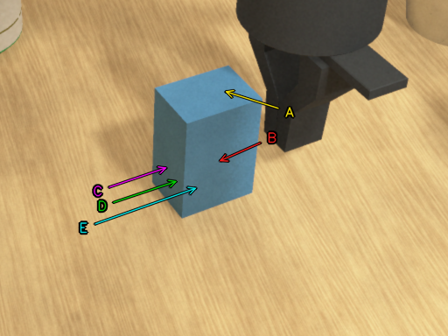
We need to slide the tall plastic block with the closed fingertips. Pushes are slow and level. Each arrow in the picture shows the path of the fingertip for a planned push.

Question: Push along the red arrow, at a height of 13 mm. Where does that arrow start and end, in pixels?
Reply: From (260, 142) to (220, 160)

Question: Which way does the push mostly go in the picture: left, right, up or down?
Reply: left

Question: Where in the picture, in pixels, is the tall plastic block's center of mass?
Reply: (205, 142)

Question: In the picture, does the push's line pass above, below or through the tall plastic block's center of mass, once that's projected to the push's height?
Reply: Through it

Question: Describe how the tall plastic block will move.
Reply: It slides along with almost no turn.
